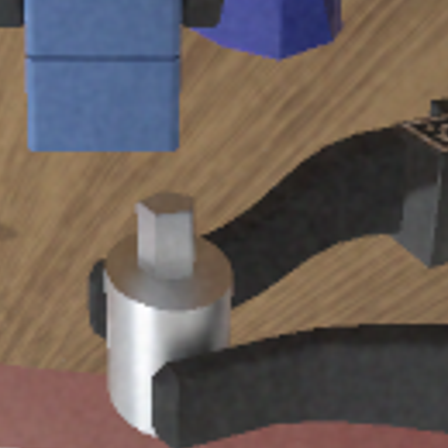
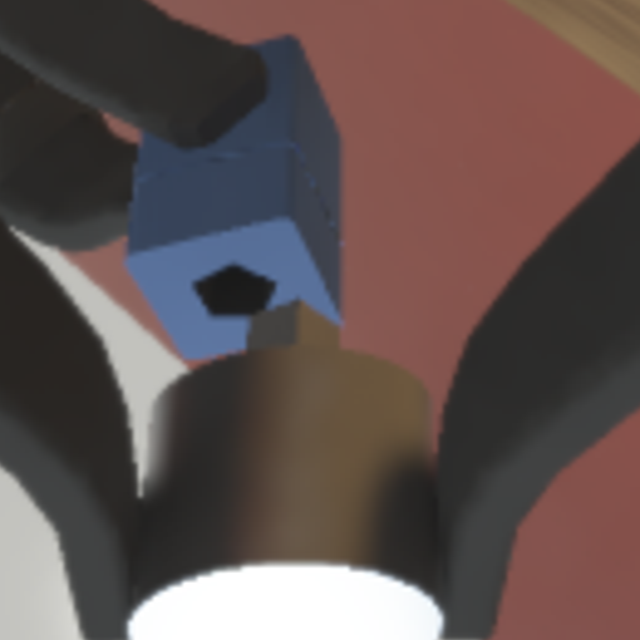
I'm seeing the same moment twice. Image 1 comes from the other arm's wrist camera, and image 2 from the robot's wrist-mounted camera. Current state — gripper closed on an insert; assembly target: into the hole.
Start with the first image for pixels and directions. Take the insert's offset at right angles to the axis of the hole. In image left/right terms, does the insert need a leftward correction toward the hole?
Yes
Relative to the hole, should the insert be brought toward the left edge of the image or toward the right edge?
It should be brought toward the left edge.
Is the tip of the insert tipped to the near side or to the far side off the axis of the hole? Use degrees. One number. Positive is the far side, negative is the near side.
-1
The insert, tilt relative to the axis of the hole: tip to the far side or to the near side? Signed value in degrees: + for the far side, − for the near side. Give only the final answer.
-1
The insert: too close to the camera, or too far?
Too far
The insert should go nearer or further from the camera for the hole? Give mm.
Nearer, 10.4 mm.
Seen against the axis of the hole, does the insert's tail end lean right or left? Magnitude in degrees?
Right, 2°
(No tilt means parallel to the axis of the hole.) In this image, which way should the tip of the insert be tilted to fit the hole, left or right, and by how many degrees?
Right, 2 degrees
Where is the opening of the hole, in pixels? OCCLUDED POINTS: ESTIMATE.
(103, 124)
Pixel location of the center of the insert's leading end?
(168, 202)
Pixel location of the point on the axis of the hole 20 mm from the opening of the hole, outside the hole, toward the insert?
(103, 260)
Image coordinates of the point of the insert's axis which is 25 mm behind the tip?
(168, 345)
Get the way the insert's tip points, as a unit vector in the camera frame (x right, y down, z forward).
[-0.03, -0.94, -0.34]
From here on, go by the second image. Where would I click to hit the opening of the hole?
(235, 293)
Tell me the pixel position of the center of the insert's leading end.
(292, 329)
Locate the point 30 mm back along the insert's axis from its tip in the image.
(285, 594)
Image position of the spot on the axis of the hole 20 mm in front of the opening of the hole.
(227, 438)
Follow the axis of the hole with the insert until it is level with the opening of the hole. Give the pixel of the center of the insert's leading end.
(295, 213)
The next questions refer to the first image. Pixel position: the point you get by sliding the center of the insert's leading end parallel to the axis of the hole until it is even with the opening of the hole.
(170, 99)
